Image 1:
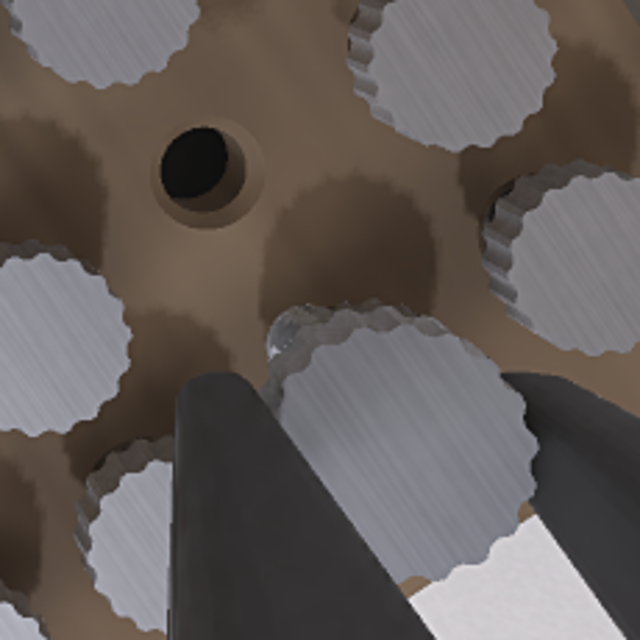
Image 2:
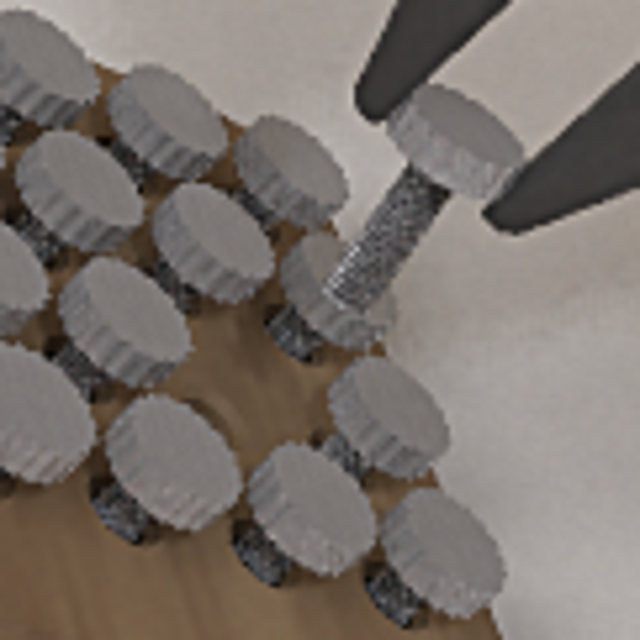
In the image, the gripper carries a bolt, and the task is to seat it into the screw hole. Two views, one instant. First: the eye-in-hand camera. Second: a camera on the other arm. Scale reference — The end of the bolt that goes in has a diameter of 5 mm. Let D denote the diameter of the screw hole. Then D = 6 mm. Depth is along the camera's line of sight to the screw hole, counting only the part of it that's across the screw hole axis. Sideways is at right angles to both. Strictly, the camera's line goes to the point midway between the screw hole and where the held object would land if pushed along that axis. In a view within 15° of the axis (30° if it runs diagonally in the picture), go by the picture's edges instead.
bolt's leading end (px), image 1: (309, 346)
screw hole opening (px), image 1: (207, 173)
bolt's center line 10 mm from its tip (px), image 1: (350, 395)
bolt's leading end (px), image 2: (345, 298)
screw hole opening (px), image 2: (214, 417)
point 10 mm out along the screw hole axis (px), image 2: (284, 348)
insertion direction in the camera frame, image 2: [-0.62, 0.63, 0.46]
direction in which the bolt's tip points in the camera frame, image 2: [-0.51, 0.75, 0.42]
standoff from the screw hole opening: 0.0204 m
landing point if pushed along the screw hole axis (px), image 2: (198, 442)
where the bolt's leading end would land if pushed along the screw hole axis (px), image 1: (200, 251)
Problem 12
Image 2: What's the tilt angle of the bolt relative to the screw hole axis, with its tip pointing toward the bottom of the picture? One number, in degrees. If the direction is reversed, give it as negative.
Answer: 9.4
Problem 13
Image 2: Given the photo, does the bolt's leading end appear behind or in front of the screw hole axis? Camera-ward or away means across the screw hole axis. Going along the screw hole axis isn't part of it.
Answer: in front
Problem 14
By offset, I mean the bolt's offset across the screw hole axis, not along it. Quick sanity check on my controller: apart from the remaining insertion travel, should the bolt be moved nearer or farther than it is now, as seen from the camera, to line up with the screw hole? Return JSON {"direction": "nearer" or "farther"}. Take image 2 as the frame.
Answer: {"direction": "farther"}
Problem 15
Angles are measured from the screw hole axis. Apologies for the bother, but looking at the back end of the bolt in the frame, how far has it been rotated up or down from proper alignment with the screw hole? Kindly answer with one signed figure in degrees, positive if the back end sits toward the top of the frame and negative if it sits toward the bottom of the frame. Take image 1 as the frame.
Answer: +3.7°
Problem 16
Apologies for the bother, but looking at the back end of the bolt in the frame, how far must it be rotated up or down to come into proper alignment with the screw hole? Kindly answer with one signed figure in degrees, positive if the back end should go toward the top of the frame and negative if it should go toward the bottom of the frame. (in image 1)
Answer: -3.7°
